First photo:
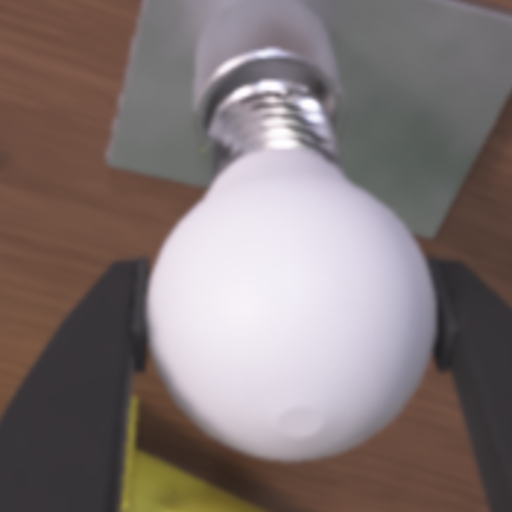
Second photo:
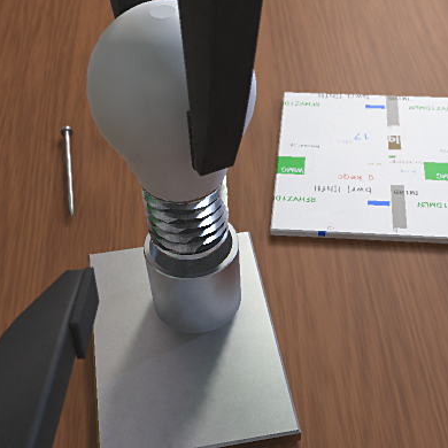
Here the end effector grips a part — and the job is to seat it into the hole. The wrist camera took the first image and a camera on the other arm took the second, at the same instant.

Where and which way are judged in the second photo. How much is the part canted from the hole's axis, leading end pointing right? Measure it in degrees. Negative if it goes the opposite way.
0
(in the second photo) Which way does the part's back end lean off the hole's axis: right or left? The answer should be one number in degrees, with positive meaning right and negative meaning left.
0
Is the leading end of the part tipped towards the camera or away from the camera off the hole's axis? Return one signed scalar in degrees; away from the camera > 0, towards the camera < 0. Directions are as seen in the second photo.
0
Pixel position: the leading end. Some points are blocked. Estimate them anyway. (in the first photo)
(271, 135)
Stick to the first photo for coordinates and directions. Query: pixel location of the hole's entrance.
(270, 123)
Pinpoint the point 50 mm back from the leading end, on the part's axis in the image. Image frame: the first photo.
(287, 297)
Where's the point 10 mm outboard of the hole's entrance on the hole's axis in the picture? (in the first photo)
(272, 148)
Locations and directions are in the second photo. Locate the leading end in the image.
(189, 232)
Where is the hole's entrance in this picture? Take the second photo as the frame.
(190, 243)
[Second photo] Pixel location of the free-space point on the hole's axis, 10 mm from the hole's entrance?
(188, 221)
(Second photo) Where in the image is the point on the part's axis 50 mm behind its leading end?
(173, 102)
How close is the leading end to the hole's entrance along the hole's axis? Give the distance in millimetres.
5 mm
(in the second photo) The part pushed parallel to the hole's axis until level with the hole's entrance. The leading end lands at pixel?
(190, 243)
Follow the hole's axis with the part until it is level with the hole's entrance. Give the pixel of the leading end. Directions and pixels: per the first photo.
(270, 123)
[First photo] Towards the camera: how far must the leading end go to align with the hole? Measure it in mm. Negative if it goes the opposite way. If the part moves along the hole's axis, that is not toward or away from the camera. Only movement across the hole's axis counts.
0
